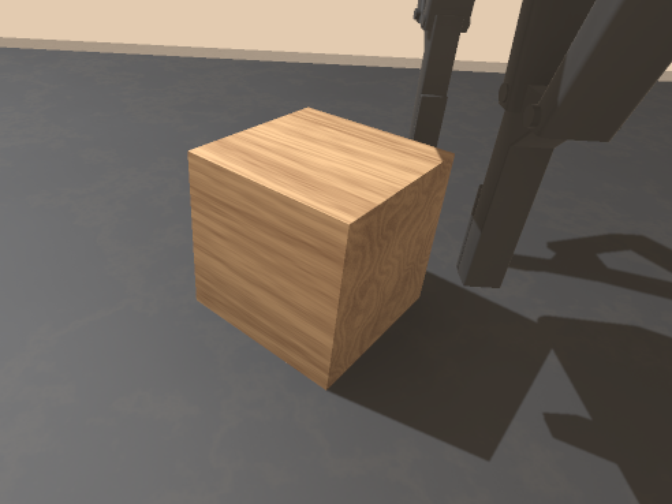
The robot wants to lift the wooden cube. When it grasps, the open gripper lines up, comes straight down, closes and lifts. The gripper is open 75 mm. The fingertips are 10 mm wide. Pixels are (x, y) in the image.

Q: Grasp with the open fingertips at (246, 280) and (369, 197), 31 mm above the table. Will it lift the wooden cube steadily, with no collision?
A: Yes
